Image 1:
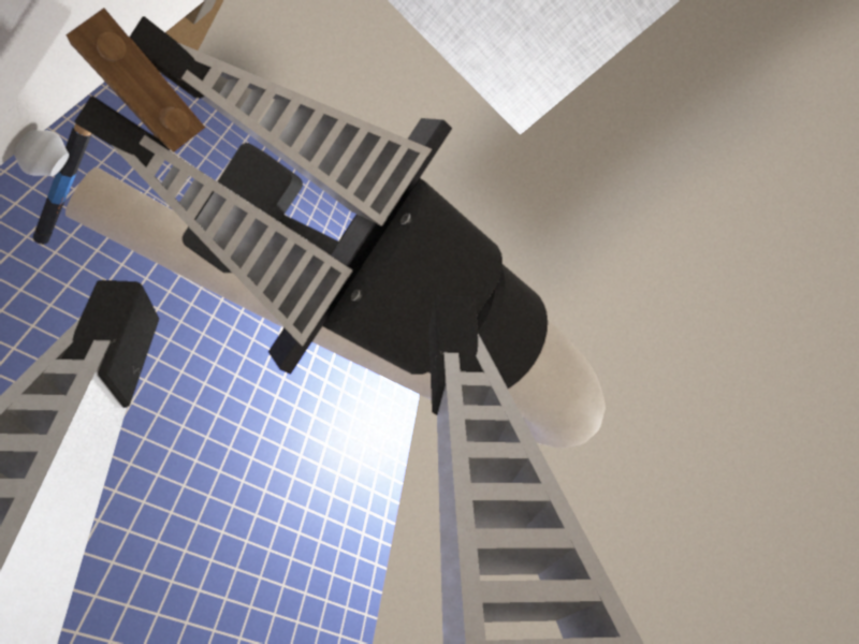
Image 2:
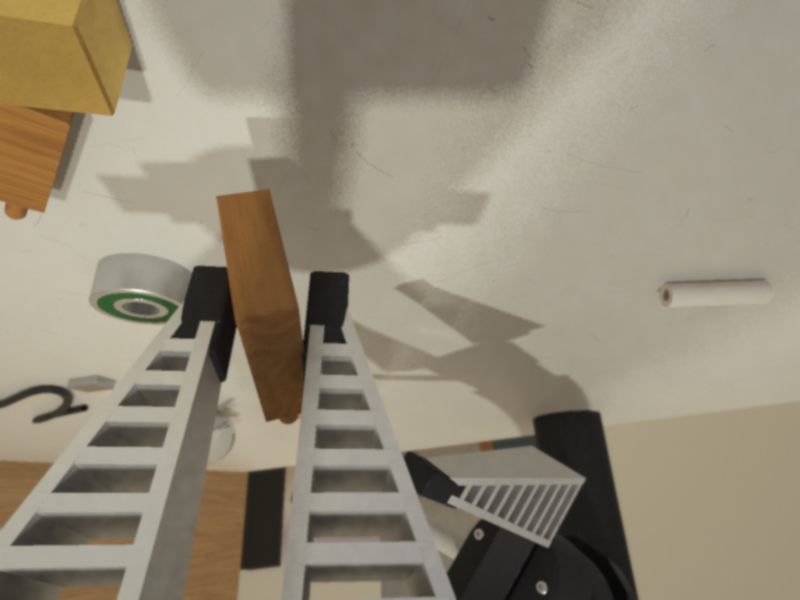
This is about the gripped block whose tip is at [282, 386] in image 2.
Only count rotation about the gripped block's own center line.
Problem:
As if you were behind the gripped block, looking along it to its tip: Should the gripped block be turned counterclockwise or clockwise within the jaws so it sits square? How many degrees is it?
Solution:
clockwise, 16°
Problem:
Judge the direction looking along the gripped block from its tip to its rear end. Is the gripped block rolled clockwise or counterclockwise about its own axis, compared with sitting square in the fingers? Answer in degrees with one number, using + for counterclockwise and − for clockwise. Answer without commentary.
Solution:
-16
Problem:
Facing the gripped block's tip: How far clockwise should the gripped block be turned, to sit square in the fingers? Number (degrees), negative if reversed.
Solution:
-16
